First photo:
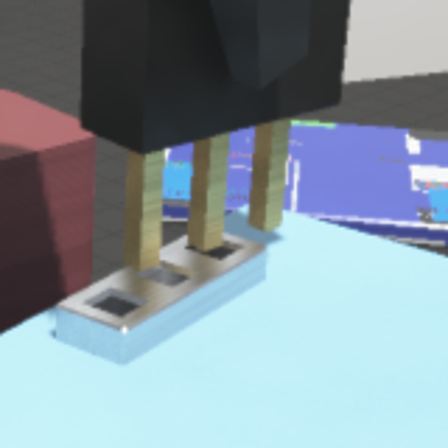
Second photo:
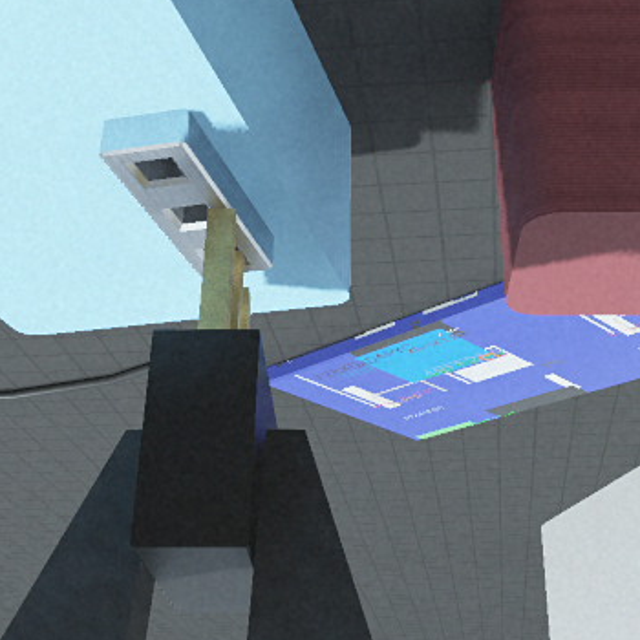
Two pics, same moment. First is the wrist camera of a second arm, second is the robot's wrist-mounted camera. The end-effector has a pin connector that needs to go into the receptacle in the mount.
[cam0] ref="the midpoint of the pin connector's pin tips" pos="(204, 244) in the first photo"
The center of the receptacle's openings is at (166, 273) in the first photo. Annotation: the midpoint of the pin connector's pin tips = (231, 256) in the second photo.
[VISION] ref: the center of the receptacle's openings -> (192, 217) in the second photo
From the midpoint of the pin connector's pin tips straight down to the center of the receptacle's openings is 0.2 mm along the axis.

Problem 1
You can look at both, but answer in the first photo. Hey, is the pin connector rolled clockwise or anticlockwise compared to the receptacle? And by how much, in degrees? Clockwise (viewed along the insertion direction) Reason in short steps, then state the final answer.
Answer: Across its leading end, its midline runs from (131, 266) to (273, 223)
Matched to the receptacle, that would run from (149, 274) to (254, 216)
So it's rolled about 14° clockwise
=> Clockwise, 14°
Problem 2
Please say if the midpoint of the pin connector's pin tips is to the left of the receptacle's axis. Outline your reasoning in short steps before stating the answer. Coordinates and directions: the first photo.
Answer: Leading end at (204, 244), receptacle at (166, 273)
Gap along the axis ≈ 0.2 mm
Pushed straight in, it lands at (204, 245)
Its miss has a component of 35.8 px to the right
Scale that way ≈ 7.11 px/mm
Offset = 35.8 / 7.11 = 5.0 mm
=> No
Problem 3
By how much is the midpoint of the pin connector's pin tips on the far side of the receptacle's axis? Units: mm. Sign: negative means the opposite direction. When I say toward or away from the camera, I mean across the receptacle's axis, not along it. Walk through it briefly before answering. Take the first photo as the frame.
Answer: The first photo: leading end at (204, 244), receptacle at (166, 273)
The second photo: leading end at (231, 256), receptacle at (192, 217)
Let g be the gap along the axis, d the offset away from the first photo's camera, and s the offset to the right in the first photo
s ≈ 5.0 mm
In the first photo it looks 4.6 mm out along the axis: 0.91 g + 0.42 d - 0.01 s = 4.6
In the second photo it looks 6.0 mm across the axis (right is positive): 0.83 d - 0.56 s = 6.0
Solving: g = 0.2 mm, d = 10.6 mm
=> 10.6
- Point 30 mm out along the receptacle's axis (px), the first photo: (179, 64)
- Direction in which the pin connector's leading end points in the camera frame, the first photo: [0.00, 0.91, 0.41]
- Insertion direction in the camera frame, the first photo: [-0.01, 0.91, 0.41]
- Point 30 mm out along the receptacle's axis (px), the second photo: (172, 432)
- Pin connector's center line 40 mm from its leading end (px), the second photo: (211, 539)
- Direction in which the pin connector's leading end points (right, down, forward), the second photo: [0.00, -0.85, 0.53]
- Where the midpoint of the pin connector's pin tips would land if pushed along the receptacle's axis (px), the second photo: (231, 254)
